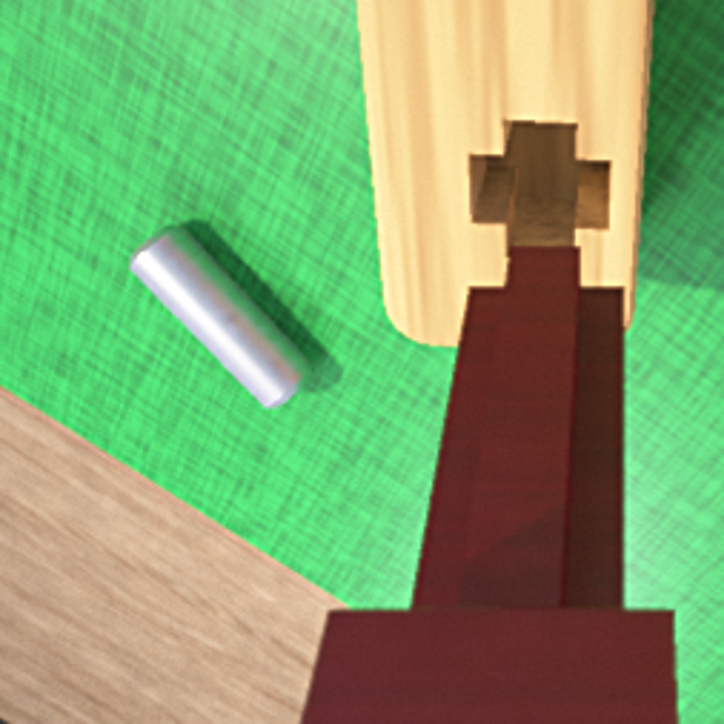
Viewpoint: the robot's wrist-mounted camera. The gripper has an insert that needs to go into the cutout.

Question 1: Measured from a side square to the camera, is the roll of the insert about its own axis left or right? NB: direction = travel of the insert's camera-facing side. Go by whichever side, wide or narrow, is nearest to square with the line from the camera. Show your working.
Across its tip, its midline runs from (472, 314) to (625, 314)
Square to the camera, that would run from (471, 306) to (625, 322)
So it's rolled about 7° left
=> left
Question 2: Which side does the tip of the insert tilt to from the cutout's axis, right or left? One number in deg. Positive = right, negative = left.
-1
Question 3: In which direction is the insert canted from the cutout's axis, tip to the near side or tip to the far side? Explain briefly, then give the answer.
Tip at (549, 314)
50 mm back along its center line: (528, 544)
If it were straight, that would be at (526, 503)
The difference has a component of 43.4 px to the far side
At about 6.36 px/mm, that's 43.4 / 6.36 = 6.8 mm
Its tail end leans asin(6.8 / 50) = 8° that way, so its tip points to the near side
=> near side
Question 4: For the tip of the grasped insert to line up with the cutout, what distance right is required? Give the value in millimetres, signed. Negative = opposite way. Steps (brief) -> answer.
Tip at (549, 314), cutout at (539, 192)
Gap along the axis ≈ 51.2 mm
Pushed straight in, it lands at (563, 194)
Its miss has a component of 23.3 px right
Scale that way ≈ 5.12 px/mm
Offset = 23.3 / 5.12 = 4.6 mm
=> -4.6
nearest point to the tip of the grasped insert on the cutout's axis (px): (520, 312)
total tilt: 8°
